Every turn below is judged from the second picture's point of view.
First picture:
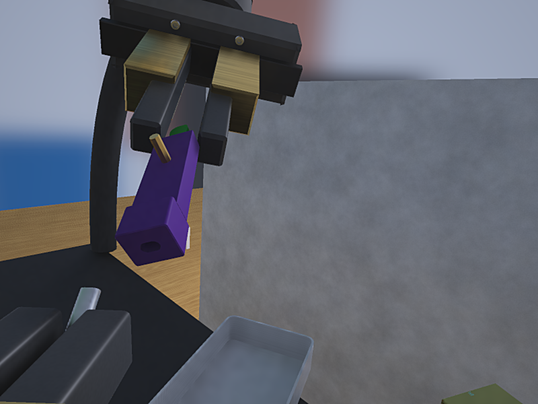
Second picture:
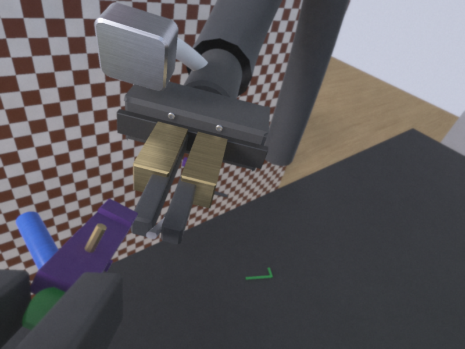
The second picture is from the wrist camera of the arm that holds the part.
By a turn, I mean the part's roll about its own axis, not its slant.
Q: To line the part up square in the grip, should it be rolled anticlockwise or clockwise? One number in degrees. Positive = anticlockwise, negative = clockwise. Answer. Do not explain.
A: 28
